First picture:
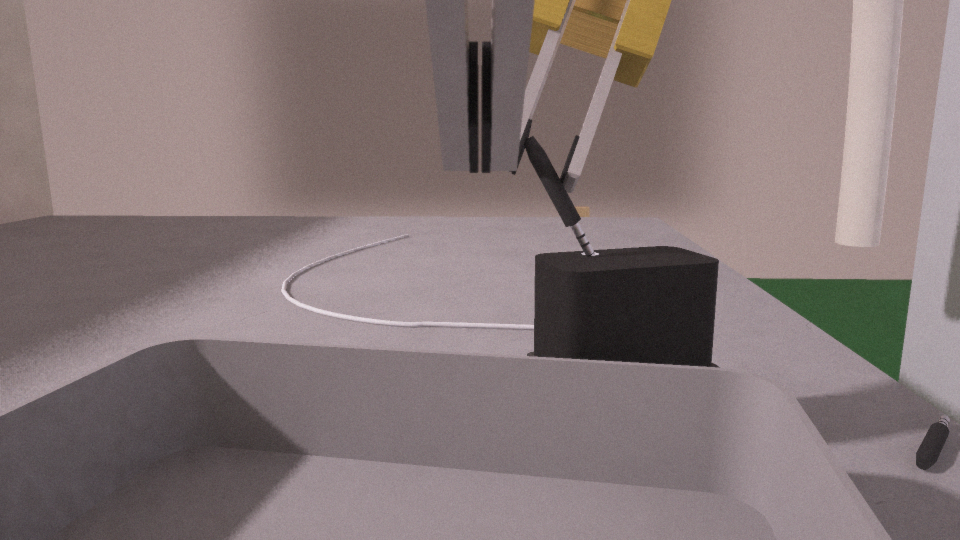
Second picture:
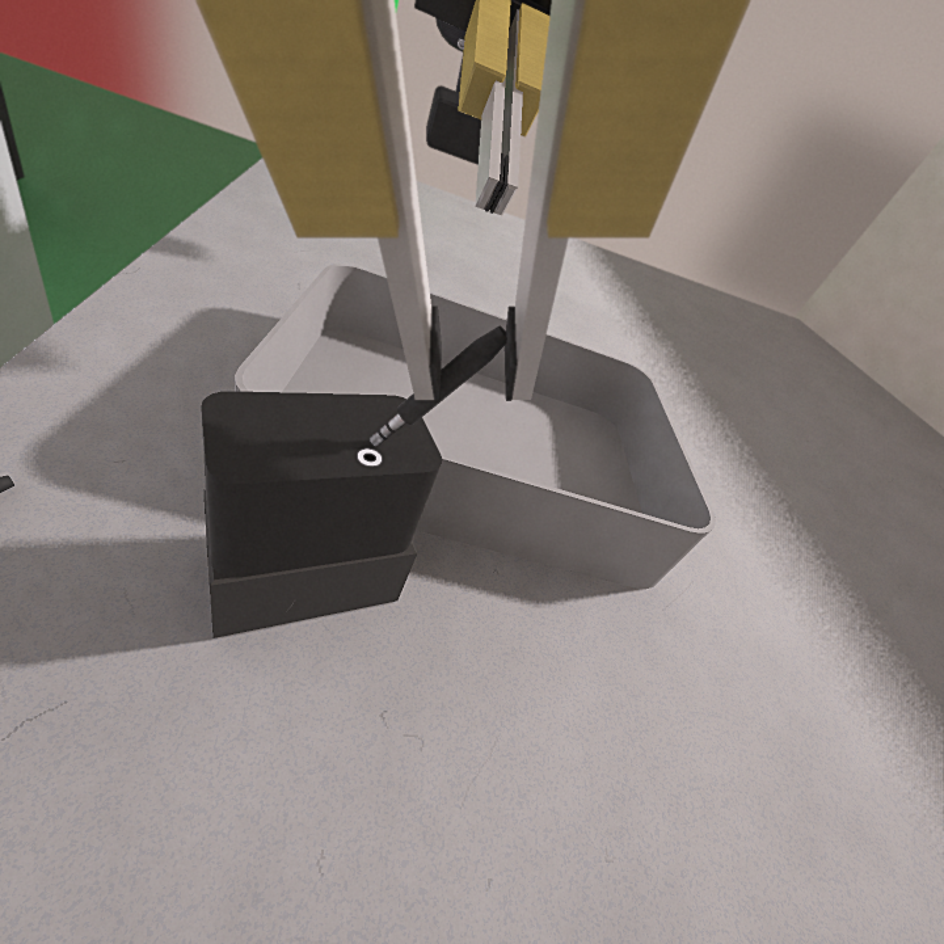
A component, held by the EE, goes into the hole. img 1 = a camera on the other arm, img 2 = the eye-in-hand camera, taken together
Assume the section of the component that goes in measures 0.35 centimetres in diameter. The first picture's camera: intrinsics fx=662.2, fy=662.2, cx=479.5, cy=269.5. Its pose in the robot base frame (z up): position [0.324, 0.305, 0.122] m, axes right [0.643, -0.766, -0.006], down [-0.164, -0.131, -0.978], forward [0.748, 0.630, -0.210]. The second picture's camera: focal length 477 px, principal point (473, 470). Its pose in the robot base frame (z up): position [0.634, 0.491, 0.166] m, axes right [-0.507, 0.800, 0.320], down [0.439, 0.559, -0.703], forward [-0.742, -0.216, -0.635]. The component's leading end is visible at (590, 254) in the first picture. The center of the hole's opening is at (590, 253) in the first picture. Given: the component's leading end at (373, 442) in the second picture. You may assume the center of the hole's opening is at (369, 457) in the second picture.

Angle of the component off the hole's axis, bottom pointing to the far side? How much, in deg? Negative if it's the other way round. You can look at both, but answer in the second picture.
-2
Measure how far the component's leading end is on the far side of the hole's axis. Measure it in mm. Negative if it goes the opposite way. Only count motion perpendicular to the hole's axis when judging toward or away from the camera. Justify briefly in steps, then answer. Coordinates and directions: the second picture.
The second picture: bottom at (373, 442), hole at (369, 457)
The first picture: bottom at (590, 254), hole at (590, 253)
Let g be the gap along the axis, d the offset away from the second picture's camera, and s the offset to the right in the second picture
s ≈ 0.0 mm
In the second picture it looks 4.5 mm out along the axis: 0.74 g + 0.67 d = 4.5
In the first picture it looks -0.4 mm out along the axis: 0.98 g - 0.18 d - 0.01 s = -0.4
Solving: g = 0.7 mm, d = 6.0 mm
So: 6.0
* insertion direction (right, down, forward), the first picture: [0.01, 0.98, 0.21]
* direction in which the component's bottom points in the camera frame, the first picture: [0.49, 0.86, 0.15]
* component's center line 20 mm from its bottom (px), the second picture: (420, 402)
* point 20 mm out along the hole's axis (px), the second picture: (383, 401)
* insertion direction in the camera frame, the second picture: [-0.32, 0.70, 0.63]
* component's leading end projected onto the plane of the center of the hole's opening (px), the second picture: (372, 444)
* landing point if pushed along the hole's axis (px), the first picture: (590, 256)
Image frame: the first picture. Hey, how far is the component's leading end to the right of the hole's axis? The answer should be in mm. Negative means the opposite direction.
0.2
